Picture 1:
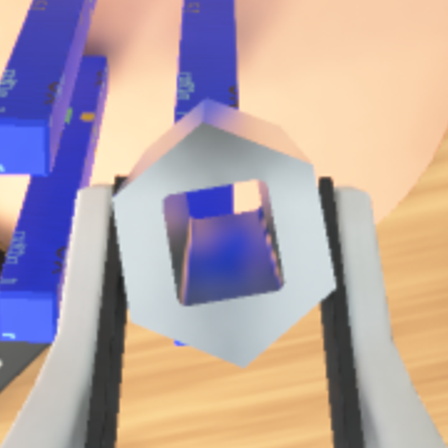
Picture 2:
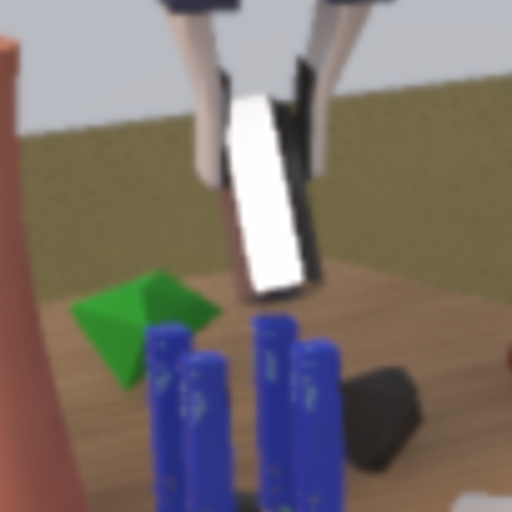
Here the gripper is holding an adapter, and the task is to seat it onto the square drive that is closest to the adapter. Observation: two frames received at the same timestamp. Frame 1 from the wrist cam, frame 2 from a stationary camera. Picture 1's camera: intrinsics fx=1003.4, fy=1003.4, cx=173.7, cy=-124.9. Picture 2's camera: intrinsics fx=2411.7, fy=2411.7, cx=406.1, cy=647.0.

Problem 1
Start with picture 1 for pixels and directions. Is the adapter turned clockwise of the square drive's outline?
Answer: No.
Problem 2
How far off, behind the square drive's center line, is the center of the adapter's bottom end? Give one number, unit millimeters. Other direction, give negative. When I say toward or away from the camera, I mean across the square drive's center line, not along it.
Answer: 0.1
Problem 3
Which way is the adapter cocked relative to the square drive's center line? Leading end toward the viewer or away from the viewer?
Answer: away
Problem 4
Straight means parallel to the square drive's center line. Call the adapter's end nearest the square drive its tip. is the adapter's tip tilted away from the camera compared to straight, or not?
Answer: yes
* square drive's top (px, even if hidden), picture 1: (206, 154)
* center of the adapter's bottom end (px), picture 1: (219, 177)
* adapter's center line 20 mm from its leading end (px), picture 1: (220, 199)
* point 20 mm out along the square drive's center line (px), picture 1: (204, 248)
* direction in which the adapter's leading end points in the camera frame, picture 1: [0.04, 0.17, 0.98]
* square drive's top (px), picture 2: (275, 317)
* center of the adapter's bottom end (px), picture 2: (281, 294)
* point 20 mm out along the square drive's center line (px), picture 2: (272, 236)
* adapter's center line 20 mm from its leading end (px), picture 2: (267, 216)
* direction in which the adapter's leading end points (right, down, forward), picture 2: [0.19, 0.98, -0.10]
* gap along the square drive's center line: 5.4 mm
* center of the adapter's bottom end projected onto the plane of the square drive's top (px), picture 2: (282, 316)
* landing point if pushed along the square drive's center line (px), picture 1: (219, 155)
